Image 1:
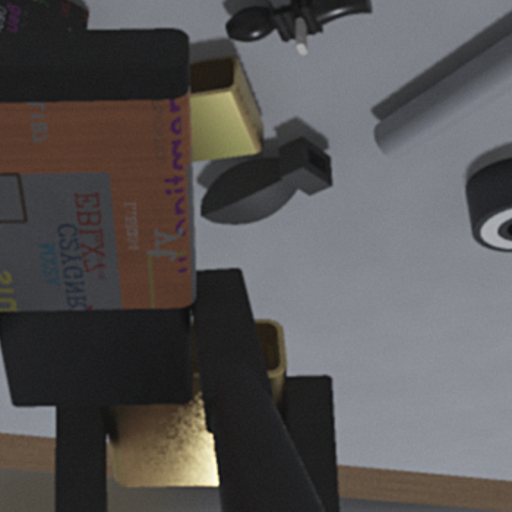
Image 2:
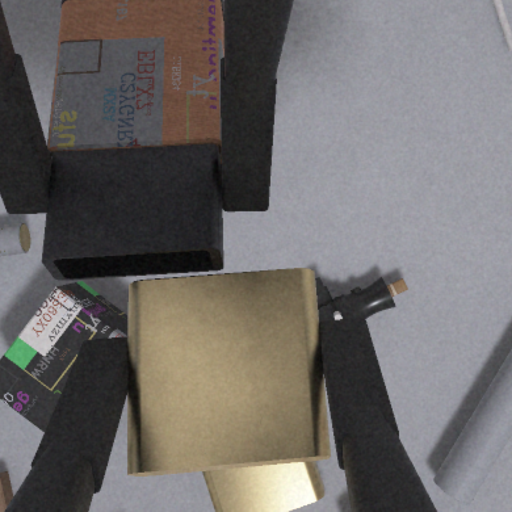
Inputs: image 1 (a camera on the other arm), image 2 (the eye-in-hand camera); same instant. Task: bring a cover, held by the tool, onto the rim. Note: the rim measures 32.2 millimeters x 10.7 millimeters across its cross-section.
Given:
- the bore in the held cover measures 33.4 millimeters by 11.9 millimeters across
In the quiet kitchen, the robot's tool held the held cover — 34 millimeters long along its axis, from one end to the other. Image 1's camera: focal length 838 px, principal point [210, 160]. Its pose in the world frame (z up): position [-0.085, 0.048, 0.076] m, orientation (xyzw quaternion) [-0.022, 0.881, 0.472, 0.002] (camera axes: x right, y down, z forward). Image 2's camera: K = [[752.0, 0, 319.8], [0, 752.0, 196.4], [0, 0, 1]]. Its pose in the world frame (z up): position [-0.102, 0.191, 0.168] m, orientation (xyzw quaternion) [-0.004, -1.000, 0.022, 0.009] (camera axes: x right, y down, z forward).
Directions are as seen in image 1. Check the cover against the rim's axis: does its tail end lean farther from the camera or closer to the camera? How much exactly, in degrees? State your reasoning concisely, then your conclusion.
Leading end at [191, 348]
30 mm back along its center line: [198, 442]
If it were straight, that would be at [196, 454]
The difference has a component of 11.3 px farther from the camera
At about 3.83 px/mm, that's 11.3 / 3.83 = 3.0 mm
Its tail end leans asin(3.0 / 30) = 6° that way, so its leading end points closer to the camera
Answer: farther, 6 deg
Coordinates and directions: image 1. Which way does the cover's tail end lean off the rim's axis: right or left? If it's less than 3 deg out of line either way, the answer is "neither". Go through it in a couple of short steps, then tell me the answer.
Leading end at [191, 348]
30 mm back along its center line: [198, 442]
If it were straight, that would be at [196, 454]
The difference has a component of 3.4 px right
At about 4.74 px/mm, that's 3.4 / 4.74 = 0.7 mm
Its tail end leans asin(0.7 / 30) = 1° that way, so its leading end points left
Answer: neither
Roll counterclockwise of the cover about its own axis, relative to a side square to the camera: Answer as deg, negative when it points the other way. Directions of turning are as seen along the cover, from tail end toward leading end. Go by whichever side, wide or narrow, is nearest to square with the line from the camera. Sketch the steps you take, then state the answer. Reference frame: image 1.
Across its leading end, its midline runs from [97, 350] to [285, 345]
Square to the camera, that would run from [97, 355] to [284, 341]
So it's rolled about 4° counterclockwise
Answer: 4
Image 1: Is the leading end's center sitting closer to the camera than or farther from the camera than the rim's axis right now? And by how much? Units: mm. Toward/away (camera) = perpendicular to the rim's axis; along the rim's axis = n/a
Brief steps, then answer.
Image 1: leading end at [191, 348], rim at [104, 383]
Image 2: leading end at [224, 283], rim at [135, 264]
Let g be the gap along the axis, d the offset away from image 1's camera, and s the offset to the right in image 1
s ≈ 16.6 mm
In image 1 it looks -3.9 mm out along the axis: 0.71 g - 0.71 d + 0.05 s = -3.9
In image 2 it looks 3.4 mm out along the axis: 0.92 g + 0.39 d - 0.04 s = 3.4
Solving: g = 1.1 mm, d = 7.8 mm
Answer: farther, 7.8 mm
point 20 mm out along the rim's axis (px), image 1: [113, 457]
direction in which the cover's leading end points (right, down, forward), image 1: [-0.03, -0.80, -0.60]
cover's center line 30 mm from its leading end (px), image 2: [230, 441]
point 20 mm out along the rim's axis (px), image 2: [131, 370]
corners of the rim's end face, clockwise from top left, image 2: [39, 258], [219, 247], [224, 270], [56, 281]
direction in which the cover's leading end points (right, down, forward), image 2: [-0.09, -0.92, 0.37]
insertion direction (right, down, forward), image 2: [-0.08, -0.88, 0.47]
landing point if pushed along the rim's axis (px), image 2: [223, 278]
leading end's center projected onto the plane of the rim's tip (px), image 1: [191, 344]
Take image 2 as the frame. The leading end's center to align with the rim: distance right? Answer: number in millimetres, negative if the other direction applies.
-16.8
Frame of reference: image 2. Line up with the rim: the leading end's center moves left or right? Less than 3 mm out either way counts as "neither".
left
